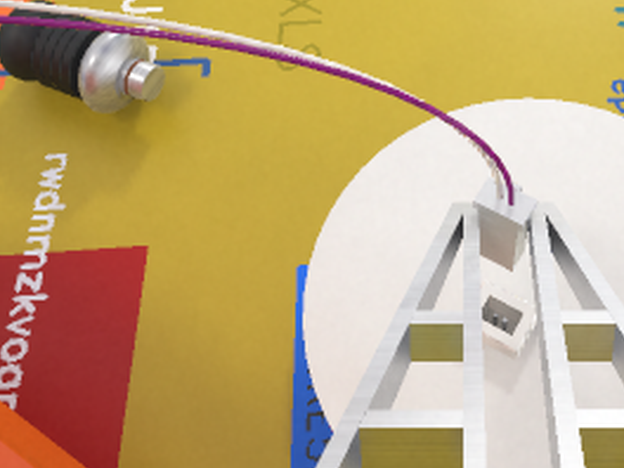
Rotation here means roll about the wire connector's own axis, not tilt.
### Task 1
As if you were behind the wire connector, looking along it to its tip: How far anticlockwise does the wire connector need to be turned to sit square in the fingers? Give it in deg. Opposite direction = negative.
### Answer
+29
